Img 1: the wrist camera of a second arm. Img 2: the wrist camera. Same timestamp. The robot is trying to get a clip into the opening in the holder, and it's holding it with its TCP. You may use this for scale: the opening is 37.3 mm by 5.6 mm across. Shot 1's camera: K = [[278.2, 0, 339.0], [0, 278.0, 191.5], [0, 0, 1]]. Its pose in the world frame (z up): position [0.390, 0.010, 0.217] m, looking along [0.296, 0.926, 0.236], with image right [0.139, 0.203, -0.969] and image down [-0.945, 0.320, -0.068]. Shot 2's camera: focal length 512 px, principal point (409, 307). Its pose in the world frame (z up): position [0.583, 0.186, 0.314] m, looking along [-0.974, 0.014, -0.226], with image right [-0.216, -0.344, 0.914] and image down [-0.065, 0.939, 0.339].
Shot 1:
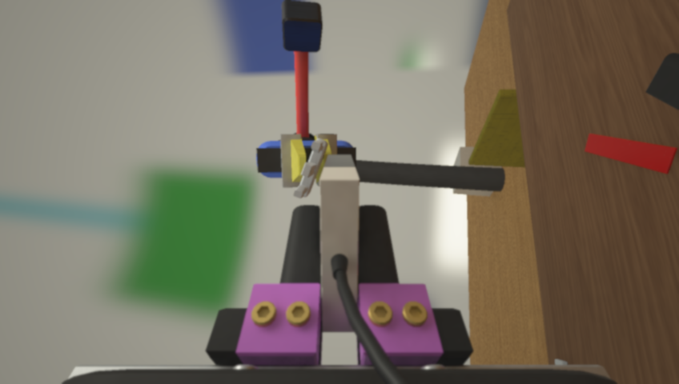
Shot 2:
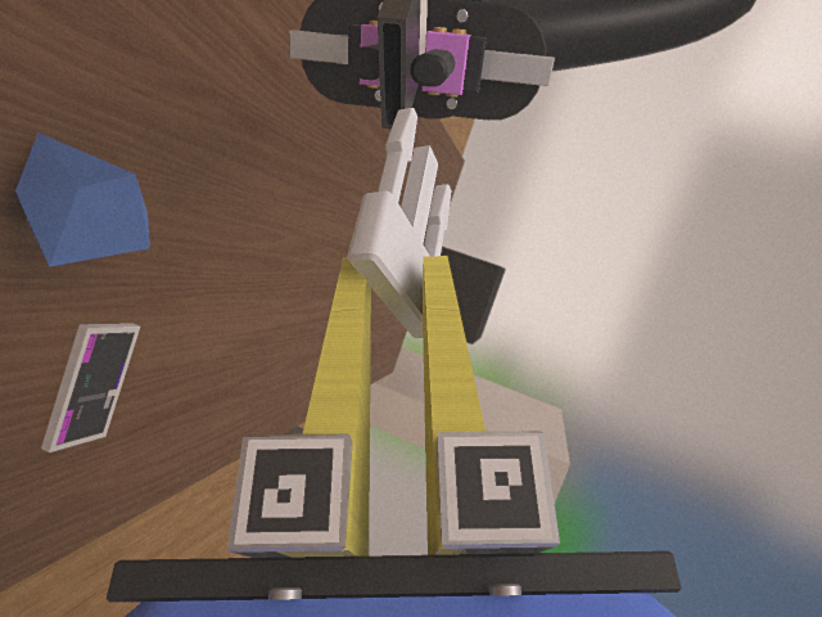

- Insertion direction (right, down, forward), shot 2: [0.17, -0.82, 0.55]

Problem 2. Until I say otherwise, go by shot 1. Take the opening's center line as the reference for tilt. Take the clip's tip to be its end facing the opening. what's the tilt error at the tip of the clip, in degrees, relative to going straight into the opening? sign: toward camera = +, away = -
+6.7°
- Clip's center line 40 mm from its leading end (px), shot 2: (401, 276)
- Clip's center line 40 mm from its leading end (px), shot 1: (313, 167)
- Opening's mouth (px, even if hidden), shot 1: (339, 204)
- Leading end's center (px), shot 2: (426, 154)
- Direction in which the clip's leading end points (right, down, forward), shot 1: [0.00, 0.12, -0.99]
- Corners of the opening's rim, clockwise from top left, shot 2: (382, 22), (400, 24), (400, 126), (386, 124)

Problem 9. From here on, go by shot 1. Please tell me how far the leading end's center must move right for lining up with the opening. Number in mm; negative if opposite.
19.5

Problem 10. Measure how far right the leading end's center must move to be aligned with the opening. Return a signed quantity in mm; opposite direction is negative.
19.5
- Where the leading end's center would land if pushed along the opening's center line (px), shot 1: (294, 188)
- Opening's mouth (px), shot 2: (392, 79)
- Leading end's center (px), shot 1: (306, 170)

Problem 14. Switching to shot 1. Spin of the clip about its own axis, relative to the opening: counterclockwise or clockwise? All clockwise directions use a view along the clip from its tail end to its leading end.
Counterclockwise
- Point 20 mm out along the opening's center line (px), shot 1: (339, 192)
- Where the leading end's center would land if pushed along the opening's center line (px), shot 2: (447, 66)
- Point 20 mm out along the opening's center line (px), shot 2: (380, 115)
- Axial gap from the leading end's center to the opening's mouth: 44.1 mm

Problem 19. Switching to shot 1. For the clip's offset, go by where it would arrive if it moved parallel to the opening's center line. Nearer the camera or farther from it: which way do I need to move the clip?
Farther from it.

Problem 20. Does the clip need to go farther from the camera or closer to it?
Farther from the camera, by 1.0 mm.

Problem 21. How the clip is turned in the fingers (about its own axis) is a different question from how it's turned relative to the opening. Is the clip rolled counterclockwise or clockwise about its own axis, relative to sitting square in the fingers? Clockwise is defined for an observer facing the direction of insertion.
Counterclockwise

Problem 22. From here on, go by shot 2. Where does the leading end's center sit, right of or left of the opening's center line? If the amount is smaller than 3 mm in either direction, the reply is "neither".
Right

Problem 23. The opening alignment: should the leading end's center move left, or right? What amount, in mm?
Left, 16.3 mm
